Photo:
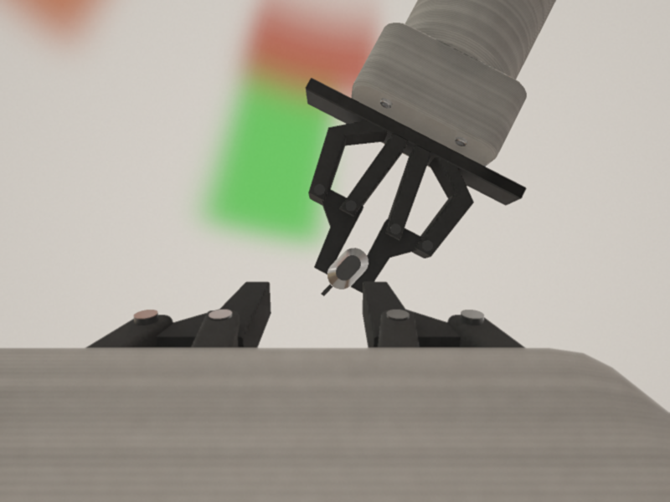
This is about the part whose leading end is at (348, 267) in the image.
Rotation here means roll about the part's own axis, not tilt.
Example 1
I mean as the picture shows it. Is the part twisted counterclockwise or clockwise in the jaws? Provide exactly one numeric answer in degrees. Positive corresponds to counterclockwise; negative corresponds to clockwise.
-16
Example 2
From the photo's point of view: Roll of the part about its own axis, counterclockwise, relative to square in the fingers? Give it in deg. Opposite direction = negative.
-16
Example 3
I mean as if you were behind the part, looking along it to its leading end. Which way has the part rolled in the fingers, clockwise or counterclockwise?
counterclockwise
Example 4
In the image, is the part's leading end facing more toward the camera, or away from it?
toward
